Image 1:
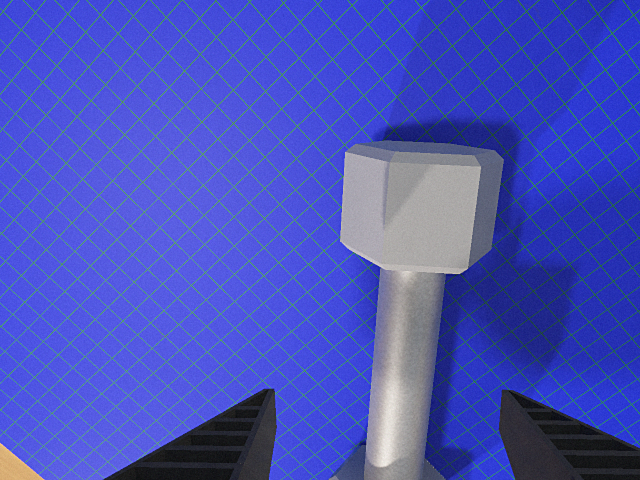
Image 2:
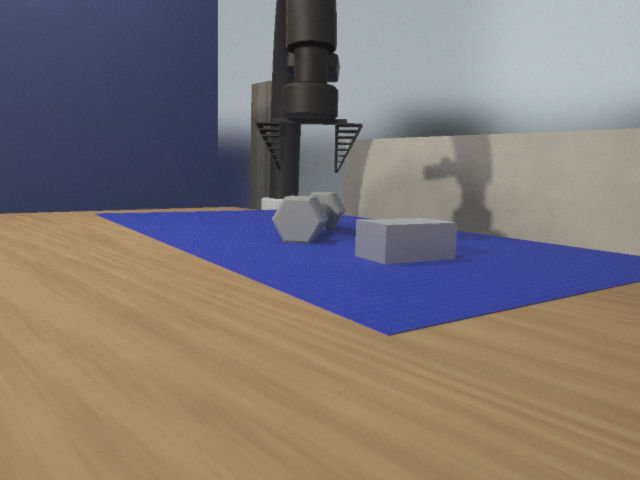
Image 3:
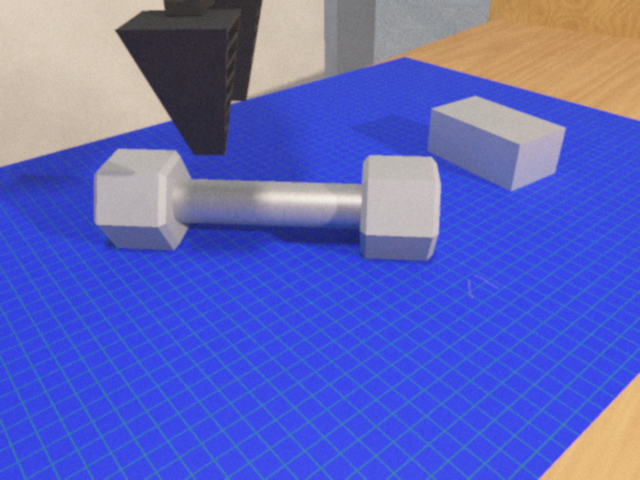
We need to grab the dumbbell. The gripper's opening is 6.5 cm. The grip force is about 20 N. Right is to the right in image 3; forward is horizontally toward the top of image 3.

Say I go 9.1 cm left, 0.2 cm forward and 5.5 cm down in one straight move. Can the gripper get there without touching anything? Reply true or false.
false
